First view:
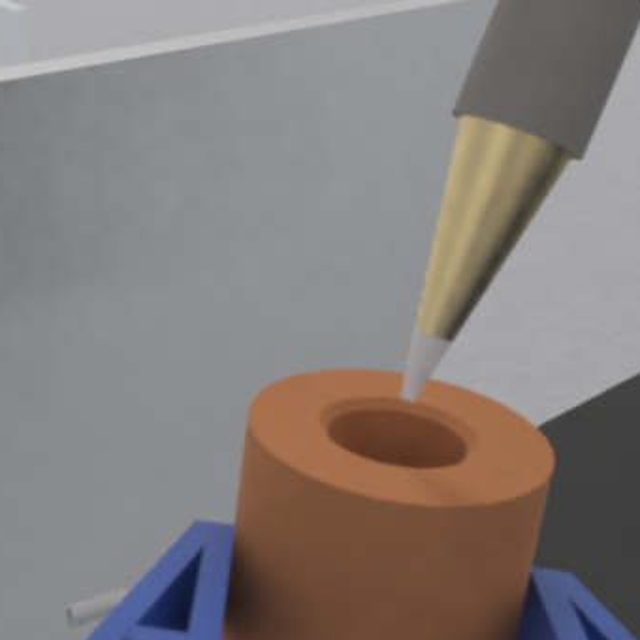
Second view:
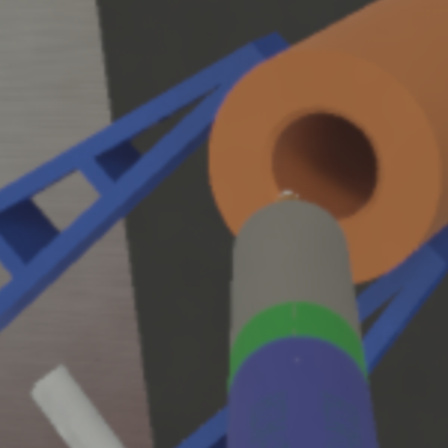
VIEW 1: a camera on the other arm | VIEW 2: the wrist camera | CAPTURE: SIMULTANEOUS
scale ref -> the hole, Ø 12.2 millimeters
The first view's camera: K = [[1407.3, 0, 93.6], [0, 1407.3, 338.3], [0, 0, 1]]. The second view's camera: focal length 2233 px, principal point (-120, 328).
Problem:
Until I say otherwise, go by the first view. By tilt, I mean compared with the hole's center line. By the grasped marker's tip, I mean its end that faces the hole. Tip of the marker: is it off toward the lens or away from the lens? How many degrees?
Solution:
Toward the lens, 18.3°

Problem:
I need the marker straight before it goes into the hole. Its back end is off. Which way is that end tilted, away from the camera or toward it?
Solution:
Away from the camera.

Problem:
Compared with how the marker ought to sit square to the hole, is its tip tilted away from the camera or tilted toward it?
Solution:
Toward it

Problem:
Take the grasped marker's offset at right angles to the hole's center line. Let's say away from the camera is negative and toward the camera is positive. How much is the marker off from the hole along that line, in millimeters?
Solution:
+3 mm

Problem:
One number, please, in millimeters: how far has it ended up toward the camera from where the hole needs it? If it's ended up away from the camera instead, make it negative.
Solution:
+3 mm

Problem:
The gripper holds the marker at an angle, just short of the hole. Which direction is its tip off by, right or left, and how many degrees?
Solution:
Left, 12.4 degrees
